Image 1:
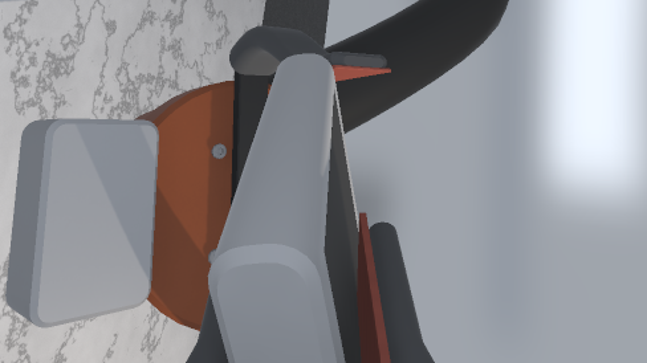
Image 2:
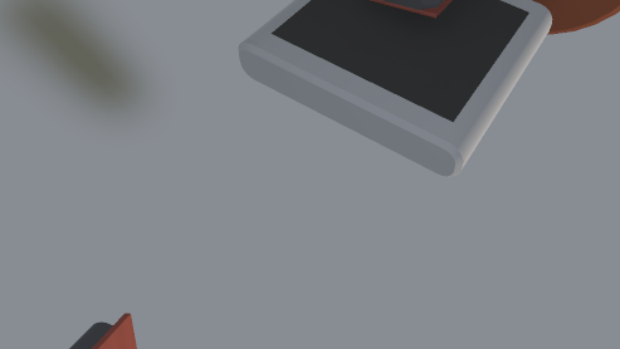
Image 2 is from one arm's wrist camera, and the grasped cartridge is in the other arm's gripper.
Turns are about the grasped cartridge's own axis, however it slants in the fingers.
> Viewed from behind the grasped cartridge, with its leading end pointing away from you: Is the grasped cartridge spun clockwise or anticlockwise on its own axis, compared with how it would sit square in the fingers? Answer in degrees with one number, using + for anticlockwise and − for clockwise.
+10
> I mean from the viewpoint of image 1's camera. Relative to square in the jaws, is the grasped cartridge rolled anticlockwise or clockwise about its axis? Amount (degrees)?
10° anticlockwise
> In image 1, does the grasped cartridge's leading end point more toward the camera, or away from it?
Away
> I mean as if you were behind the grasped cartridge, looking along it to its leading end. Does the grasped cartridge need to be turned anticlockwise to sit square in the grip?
No
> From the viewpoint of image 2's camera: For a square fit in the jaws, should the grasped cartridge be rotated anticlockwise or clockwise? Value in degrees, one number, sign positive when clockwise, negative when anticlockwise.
-10
